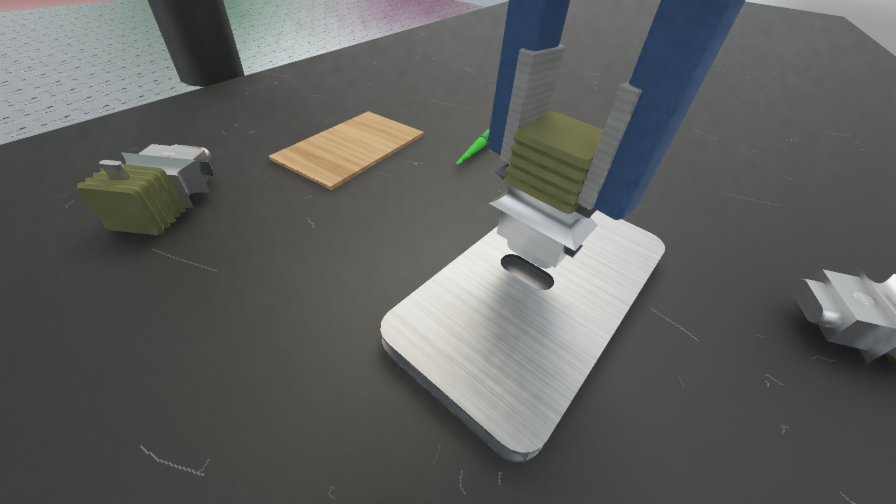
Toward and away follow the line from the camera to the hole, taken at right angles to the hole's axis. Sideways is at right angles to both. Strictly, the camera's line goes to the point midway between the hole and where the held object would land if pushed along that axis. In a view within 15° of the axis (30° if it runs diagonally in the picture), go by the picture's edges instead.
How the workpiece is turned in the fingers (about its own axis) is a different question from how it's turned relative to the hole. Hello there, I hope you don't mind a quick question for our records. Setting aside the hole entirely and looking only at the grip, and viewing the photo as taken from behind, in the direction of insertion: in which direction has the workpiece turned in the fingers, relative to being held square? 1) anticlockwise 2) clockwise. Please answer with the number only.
1
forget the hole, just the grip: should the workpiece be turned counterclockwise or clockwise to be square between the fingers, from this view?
clockwise
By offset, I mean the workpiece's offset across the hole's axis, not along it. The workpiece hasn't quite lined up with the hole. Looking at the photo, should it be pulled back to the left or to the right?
It should be pulled back to the right.
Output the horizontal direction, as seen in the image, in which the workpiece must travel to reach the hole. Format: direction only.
right
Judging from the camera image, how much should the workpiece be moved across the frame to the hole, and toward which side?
0.8 mm toward the right
